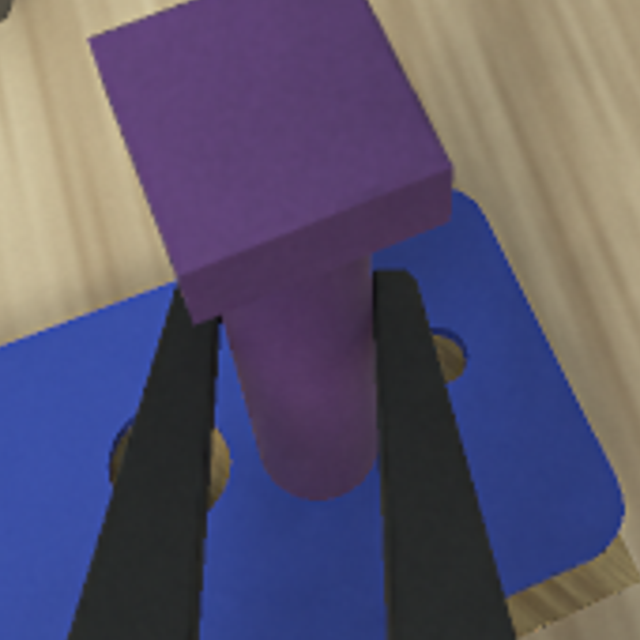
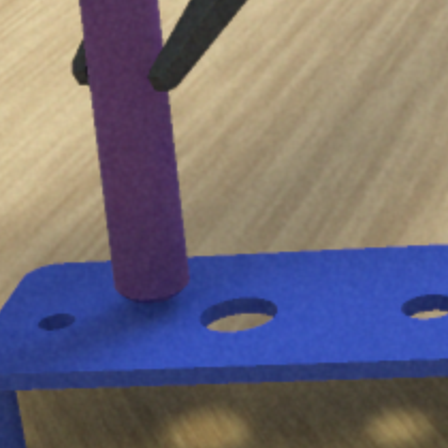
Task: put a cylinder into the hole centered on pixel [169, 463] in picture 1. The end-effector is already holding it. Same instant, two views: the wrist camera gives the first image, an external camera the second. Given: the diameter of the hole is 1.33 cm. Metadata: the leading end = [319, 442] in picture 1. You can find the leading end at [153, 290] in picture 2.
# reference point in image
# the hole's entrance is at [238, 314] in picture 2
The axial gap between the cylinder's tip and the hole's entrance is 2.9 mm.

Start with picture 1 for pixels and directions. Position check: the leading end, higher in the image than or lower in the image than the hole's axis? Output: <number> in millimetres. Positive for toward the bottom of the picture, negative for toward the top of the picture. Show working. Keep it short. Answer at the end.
Leading end at [319, 442], hole at [169, 463]
Gap along the axis ≈ 2.9 mm
Pushed straight in, it lands at [318, 449]
Its miss has a component of 13.7 px toward the top of the picture
Scale that way ≈ 9.3 px/mm
Offset = 13.7 / 9.3 = 1.5 mm
Final answer: -1.5

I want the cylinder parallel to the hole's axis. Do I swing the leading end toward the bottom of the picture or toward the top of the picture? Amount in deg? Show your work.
Leading end at [319, 442]
50 mm back along its center line: [290, 261]
If it were straight, that would be at [329, 270]
The difference has a component of 9.4 px toward the top of the picture
At about 11.75 px/mm, that's 9.4 / 11.75 = 0.8 mm
Its back end leans asin(0.8 / 50) = 1° that way, so its leading end points toward the bottom of the picture
Final answer: up, 1°

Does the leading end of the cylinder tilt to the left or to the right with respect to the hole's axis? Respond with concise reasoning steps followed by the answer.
Leading end at [319, 442]
50 mm back along its center line: [290, 261]
If it were straight, that would be at [329, 270]
The difference has a component of 39.2 px to the left
At about 12.39 px/mm, that's 39.2 / 12.39 = 3.2 mm
Its back end leans asin(3.2 / 50) = 4° that way, so its leading end points to the right
Final answer: right
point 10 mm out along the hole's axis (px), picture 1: [163, 437]
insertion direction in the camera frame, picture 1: [-0.01, 0.54, 0.84]
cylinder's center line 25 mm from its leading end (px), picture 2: [137, 156]
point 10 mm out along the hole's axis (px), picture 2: [229, 259]
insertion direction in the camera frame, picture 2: [0.15, 0.96, 0.23]
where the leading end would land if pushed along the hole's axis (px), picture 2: [155, 306]
